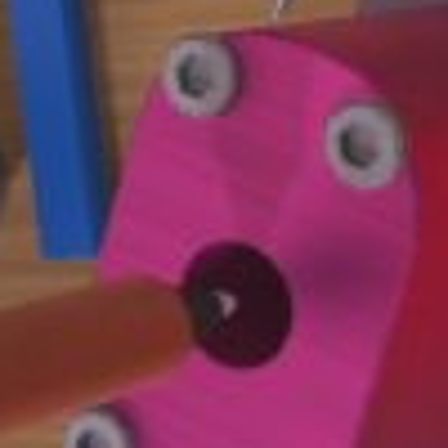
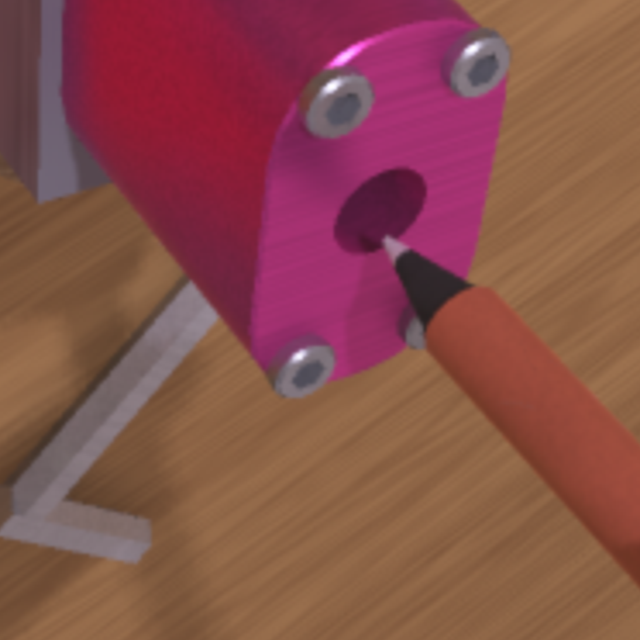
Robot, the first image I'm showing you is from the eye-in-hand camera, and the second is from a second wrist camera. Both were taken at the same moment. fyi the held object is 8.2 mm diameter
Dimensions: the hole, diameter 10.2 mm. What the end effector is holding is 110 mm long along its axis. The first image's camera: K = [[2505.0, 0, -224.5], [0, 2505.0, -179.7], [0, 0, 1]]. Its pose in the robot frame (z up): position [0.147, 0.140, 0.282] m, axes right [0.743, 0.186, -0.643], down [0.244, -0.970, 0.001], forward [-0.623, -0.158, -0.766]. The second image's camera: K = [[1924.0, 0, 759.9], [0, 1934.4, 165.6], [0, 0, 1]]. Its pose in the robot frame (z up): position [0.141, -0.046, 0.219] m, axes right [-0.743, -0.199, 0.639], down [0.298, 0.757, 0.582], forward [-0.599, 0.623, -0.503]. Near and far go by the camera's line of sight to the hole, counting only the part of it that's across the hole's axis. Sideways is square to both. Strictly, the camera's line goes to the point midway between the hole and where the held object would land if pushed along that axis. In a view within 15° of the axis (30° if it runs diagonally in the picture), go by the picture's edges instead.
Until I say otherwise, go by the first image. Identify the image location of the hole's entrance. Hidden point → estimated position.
(235, 305)

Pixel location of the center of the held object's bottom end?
(231, 301)

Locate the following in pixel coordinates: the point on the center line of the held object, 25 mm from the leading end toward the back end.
(50, 356)

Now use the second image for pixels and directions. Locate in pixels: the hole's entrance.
(380, 211)

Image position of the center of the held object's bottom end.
(386, 240)

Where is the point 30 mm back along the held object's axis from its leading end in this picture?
(575, 445)

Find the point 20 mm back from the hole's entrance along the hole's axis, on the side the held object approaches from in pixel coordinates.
(500, 344)

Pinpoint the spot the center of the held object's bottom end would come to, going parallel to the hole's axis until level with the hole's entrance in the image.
(371, 223)

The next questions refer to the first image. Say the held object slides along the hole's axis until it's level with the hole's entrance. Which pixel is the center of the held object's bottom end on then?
(248, 296)

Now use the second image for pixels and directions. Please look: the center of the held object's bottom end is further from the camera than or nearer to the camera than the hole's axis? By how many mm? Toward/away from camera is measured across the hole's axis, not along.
0 mm

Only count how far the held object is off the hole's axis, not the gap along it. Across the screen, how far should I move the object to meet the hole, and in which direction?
1 mm to the right

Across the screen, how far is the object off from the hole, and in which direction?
1 mm to the left

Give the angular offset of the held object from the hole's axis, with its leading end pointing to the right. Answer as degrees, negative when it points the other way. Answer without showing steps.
-1

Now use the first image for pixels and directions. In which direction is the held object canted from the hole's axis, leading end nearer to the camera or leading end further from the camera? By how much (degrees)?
nearer, 1°
